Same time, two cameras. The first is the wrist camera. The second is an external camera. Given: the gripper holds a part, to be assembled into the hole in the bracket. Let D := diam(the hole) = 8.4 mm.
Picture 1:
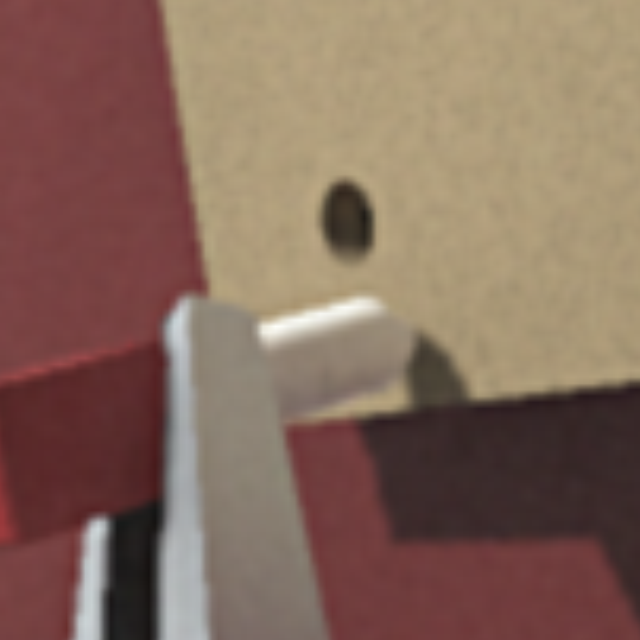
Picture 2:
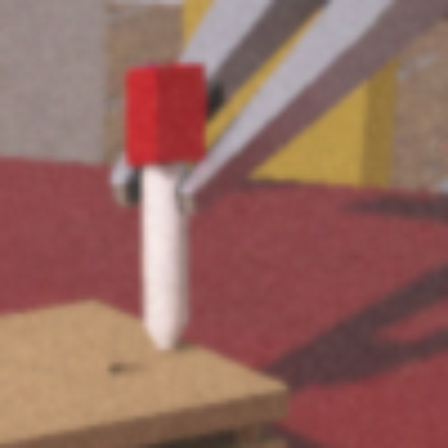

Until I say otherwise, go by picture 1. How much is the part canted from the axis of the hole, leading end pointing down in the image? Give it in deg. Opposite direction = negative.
-5
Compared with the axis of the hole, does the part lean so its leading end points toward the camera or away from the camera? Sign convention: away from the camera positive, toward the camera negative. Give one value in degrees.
14
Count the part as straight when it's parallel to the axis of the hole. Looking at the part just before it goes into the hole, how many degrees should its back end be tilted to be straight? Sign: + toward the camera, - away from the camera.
-14°
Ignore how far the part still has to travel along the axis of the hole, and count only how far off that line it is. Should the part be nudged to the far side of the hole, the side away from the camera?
Yes
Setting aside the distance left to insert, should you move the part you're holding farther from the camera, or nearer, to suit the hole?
Farther
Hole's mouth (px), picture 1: (347, 223)
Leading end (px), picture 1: (403, 335)
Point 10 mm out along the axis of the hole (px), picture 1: (260, 232)
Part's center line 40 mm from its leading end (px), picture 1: (77, 436)
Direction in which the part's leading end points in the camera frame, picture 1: [0.72, -0.07, 0.69]
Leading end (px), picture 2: (166, 348)
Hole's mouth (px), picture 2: (130, 368)
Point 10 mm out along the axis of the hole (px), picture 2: (131, 315)
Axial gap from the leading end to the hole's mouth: 0.001 m
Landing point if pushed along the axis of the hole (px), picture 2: (166, 351)
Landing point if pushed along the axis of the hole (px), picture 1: (407, 334)
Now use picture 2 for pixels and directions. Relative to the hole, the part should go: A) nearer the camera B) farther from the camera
A
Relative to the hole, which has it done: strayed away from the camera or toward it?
away
